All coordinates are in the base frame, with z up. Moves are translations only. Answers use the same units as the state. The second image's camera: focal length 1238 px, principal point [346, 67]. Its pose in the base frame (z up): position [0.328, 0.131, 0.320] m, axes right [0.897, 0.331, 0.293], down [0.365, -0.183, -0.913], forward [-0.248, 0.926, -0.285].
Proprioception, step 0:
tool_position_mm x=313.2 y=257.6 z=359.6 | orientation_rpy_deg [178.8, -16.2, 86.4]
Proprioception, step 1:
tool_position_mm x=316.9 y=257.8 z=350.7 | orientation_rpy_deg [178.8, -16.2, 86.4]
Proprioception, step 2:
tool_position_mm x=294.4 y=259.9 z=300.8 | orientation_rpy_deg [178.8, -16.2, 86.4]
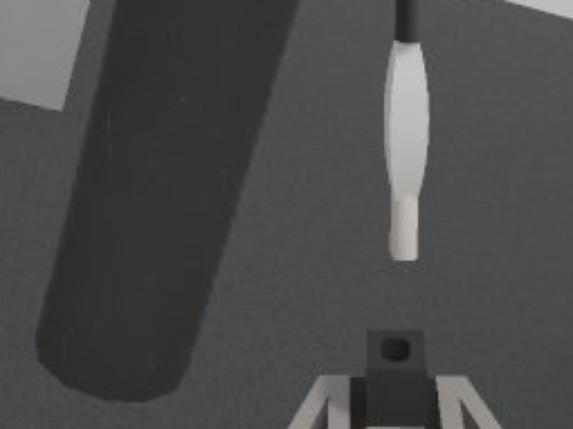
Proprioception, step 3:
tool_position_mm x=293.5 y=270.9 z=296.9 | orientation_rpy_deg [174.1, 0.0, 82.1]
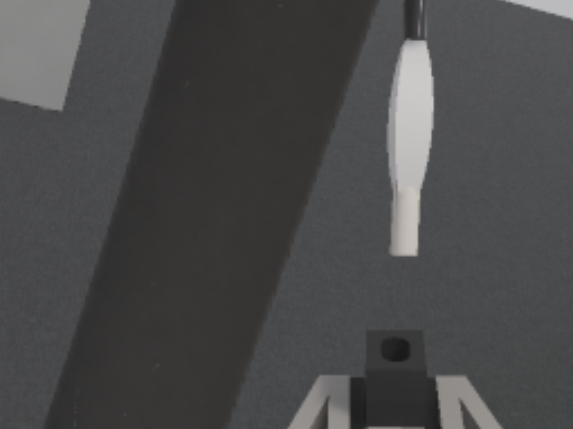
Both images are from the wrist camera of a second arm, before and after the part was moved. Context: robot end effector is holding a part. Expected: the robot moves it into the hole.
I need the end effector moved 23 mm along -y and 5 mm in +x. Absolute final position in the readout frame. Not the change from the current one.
x=298.5 y=247.9 z=296.9
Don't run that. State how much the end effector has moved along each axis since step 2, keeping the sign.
x=-0.9 y=11.0 z=-3.9
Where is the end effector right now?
x=293.5 y=270.9 z=296.9
